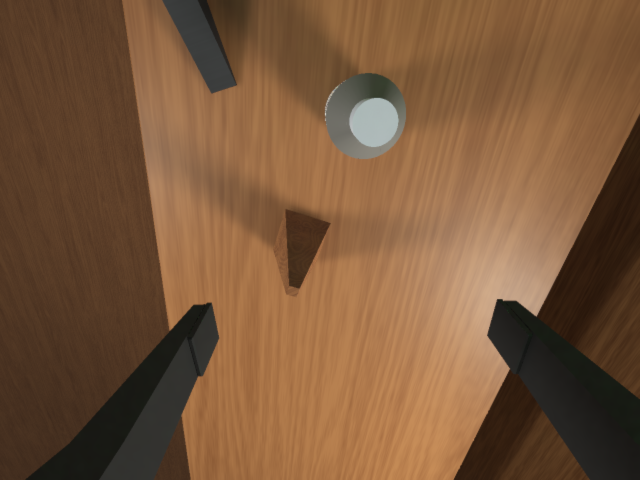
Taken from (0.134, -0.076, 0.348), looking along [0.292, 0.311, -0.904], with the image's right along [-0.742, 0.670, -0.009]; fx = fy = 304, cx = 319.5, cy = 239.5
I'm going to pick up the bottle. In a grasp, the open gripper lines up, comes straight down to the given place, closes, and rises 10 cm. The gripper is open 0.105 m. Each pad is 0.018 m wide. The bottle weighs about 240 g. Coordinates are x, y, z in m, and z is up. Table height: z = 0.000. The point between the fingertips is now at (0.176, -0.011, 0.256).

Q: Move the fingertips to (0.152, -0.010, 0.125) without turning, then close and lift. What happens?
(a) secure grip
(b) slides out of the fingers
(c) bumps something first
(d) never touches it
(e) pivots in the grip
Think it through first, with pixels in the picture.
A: Open fingertips: (294, 188) and (434, 185)
Their height above the table: 0.125 m
Way in: clear.
Between the pads: nothing. They close 0.024 m to the side of it.
Answer: d
